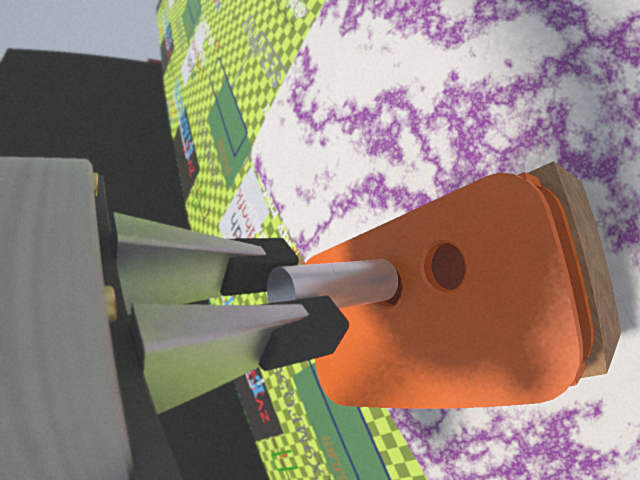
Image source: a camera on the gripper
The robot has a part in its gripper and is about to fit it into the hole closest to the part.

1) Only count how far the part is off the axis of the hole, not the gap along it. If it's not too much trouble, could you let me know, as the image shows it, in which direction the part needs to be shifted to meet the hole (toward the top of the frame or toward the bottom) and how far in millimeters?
Toward the bottom of the frame, 2 mm
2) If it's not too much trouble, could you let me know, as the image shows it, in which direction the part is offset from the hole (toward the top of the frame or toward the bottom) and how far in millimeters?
Toward the top of the frame, 2 mm
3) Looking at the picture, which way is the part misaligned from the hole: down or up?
Up
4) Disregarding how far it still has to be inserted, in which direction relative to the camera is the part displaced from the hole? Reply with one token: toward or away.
toward
